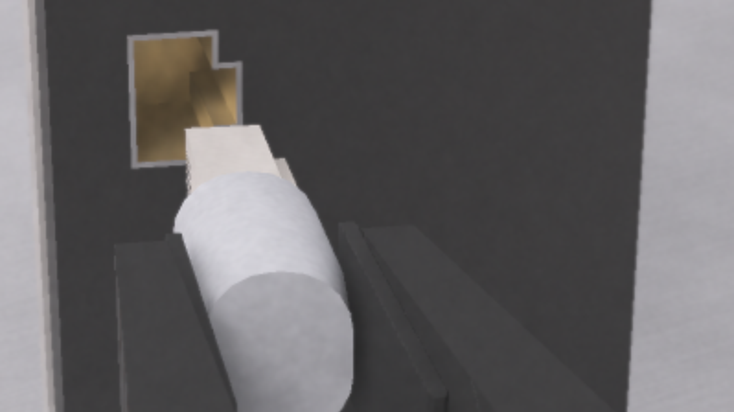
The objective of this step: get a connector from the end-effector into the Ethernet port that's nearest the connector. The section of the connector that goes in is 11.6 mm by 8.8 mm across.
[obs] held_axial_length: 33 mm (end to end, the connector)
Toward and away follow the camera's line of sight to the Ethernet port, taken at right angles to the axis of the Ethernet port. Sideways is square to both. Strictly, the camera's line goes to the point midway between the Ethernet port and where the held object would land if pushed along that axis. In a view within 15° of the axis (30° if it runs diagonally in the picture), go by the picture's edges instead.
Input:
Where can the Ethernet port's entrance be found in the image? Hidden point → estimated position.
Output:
(174, 99)
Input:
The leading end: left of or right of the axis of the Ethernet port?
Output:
Right
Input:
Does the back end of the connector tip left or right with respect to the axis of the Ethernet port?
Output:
Left
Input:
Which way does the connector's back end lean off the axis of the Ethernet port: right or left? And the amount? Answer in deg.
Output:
1.9° left
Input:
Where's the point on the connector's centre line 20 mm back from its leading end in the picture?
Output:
(253, 278)
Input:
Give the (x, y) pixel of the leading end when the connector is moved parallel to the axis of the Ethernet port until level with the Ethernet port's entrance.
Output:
(208, 149)
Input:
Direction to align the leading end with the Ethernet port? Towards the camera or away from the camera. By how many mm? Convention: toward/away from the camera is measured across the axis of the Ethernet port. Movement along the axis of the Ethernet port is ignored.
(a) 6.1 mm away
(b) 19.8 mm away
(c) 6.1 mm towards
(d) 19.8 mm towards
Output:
c
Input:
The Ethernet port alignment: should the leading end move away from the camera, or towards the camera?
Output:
Towards
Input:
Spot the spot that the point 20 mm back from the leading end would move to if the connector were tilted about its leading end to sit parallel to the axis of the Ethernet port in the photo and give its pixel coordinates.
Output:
(266, 287)
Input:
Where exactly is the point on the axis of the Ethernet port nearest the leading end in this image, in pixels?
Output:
(187, 133)
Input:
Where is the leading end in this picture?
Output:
(223, 186)
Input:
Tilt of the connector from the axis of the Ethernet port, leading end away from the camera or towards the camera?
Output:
Away
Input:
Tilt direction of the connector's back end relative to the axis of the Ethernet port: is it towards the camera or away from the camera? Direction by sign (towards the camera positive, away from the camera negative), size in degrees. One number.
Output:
3.4
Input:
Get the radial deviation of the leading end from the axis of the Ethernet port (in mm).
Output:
6.2
